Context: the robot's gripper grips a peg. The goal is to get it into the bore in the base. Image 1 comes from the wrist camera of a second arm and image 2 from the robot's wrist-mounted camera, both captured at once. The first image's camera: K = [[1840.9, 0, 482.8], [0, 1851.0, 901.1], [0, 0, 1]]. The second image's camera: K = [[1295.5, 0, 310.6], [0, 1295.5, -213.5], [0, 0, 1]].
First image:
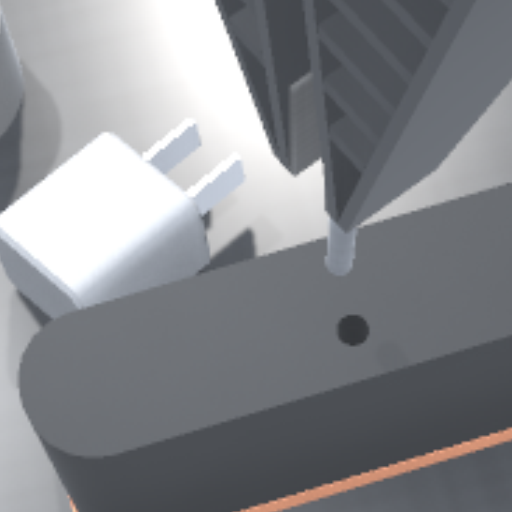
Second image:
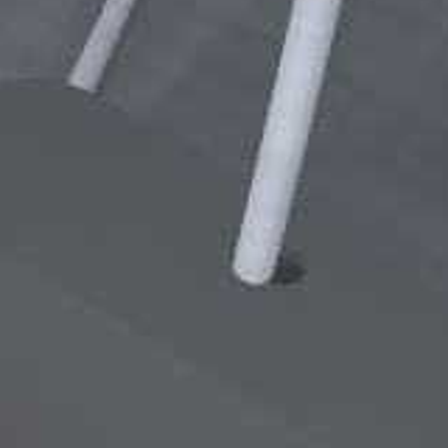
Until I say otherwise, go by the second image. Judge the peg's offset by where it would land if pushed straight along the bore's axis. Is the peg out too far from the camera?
No
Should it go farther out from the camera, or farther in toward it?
Farther out from the camera, 7 mm.
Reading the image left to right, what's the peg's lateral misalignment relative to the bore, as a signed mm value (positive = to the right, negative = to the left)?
-3 mm
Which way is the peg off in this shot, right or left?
It's off to the left.
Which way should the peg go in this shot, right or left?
It should go right.
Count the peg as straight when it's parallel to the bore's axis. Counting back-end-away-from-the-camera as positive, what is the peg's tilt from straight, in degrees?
6 degrees
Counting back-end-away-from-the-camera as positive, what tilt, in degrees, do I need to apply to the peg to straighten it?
-6 degrees
